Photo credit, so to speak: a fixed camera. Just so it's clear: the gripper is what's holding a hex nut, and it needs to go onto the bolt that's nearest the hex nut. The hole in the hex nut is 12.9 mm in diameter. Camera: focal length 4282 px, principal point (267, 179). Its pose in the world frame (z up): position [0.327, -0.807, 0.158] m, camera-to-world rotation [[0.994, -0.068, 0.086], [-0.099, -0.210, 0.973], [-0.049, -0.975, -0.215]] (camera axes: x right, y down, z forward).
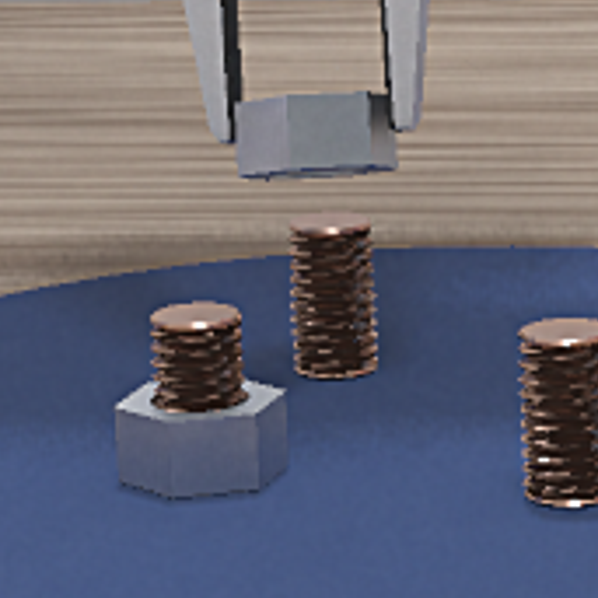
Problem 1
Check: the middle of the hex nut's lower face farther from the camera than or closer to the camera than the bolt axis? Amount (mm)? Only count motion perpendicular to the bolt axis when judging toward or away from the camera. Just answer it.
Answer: closer, 11 mm
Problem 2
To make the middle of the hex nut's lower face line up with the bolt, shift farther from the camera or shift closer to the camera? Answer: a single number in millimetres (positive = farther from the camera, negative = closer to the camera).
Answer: 11
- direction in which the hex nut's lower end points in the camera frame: [0.06, 1.00, -0.06]
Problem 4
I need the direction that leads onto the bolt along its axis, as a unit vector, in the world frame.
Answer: [0.00, 0.00, -1.00]
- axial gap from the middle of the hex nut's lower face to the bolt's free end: 9 mm
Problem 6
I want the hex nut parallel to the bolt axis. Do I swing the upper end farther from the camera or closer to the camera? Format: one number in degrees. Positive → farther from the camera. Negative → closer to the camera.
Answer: -16
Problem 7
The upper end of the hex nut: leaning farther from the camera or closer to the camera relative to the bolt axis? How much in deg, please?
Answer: farther, 16 degrees
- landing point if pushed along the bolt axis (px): (321, 239)
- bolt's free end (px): (329, 220)
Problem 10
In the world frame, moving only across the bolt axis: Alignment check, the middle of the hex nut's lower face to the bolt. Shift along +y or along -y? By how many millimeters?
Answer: +y, 11 mm
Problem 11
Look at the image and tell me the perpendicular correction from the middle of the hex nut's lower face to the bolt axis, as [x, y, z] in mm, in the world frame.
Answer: [2.3, 11.1, 0.0]
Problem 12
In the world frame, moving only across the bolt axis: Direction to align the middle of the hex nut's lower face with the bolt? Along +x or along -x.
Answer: +x
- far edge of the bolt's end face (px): (328, 211)
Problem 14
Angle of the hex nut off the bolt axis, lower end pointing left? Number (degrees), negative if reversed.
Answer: -1
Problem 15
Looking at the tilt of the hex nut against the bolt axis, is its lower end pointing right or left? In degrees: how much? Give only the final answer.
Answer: right, 1 degree
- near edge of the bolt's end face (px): (329, 230)
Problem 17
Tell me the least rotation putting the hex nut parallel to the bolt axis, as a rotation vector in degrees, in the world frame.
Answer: [16, -1, 0]
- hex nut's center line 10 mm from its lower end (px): (313, 100)
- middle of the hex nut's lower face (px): (318, 174)
